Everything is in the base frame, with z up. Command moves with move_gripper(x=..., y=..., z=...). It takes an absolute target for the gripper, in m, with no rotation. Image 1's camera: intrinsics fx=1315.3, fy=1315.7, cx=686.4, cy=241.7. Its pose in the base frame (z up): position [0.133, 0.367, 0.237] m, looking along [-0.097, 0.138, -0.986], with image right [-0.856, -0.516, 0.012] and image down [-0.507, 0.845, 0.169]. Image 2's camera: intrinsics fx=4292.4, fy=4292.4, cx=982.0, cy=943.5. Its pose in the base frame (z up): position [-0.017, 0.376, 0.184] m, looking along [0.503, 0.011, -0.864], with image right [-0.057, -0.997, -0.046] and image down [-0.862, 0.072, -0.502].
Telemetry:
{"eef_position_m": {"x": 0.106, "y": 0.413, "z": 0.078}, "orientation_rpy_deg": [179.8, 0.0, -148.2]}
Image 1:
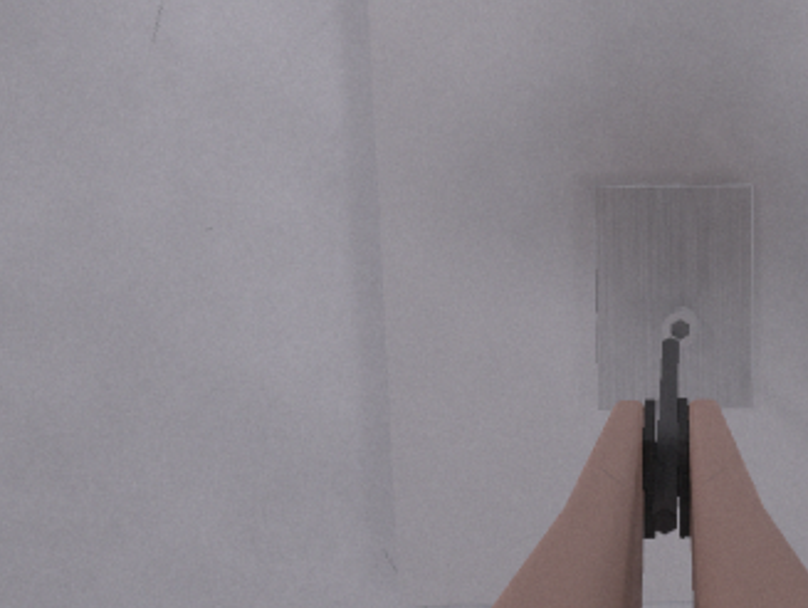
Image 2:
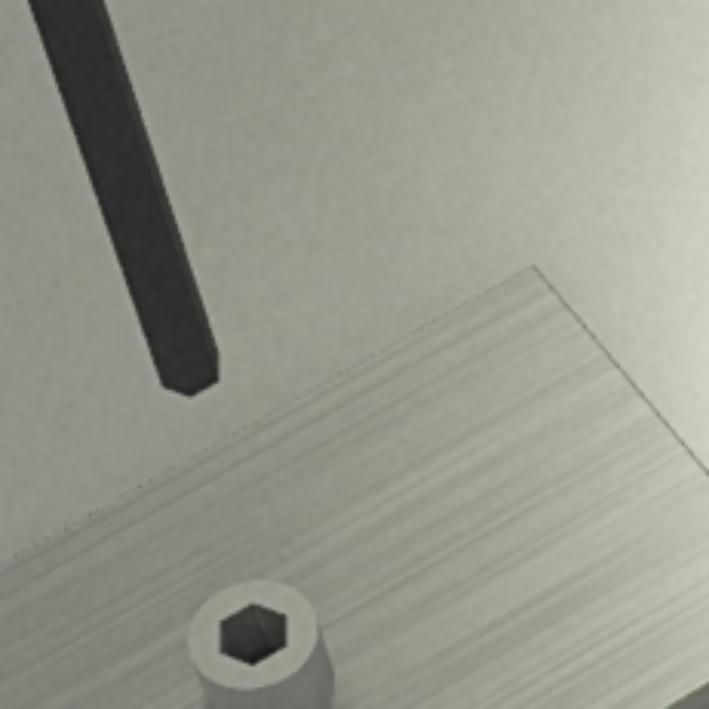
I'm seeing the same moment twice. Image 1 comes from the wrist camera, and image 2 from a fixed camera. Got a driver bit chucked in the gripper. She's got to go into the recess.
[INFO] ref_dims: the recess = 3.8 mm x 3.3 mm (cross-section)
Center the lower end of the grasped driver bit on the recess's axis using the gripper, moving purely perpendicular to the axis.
move_gripper(x=0.104, y=0.414, z=0.078)
